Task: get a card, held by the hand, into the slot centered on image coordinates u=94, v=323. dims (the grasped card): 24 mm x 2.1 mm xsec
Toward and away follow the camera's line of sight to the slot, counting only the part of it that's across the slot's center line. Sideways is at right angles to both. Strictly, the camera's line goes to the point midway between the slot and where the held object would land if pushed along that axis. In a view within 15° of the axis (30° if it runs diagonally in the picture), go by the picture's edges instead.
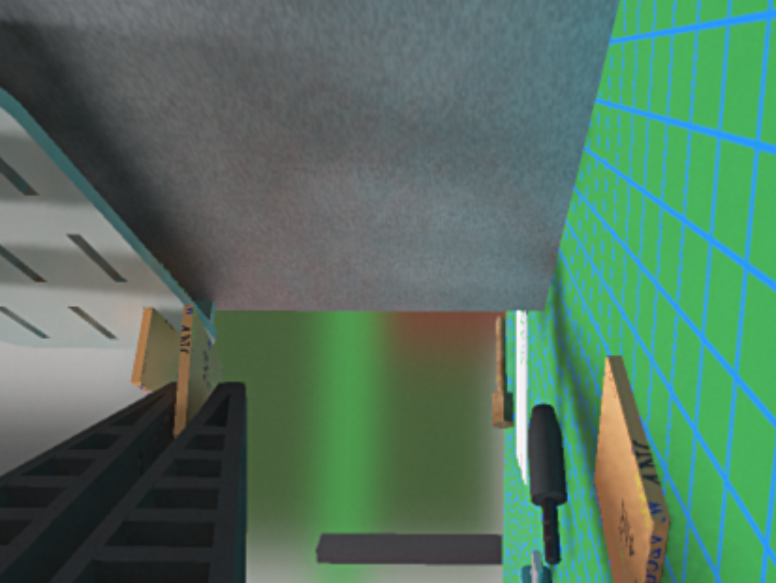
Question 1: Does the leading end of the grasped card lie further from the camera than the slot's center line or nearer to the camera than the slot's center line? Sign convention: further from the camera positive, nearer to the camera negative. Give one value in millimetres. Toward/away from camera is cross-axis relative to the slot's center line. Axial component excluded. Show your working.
Leading end at [204, 336], slot at [94, 323]
Gap along the axis ≈ 11.3 mm
Pushed straight in, it lands at [210, 290]
Its miss has a component of 49.2 px nearer to the camera
Scale that way ≈ 1.34 px/mm
Offset = 49.2 / 1.34 = 36.7 mm
Answer: -36.7
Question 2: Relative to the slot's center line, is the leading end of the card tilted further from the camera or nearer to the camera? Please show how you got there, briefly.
If it were straight, the card would be seen about 72° from end-on
It's seen about 54° from end-on
Its rear end leans 72 - 54 = 18° nearer to the camera, so its leading end points further from the camera
Answer: Further
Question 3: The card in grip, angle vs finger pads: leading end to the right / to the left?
Left
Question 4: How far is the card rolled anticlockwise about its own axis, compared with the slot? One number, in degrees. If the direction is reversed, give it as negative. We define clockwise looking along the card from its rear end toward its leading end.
0
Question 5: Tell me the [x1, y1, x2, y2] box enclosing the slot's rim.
[67, 306, 119, 339]
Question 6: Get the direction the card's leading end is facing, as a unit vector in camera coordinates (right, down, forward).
[-0.16, -0.76, 0.64]
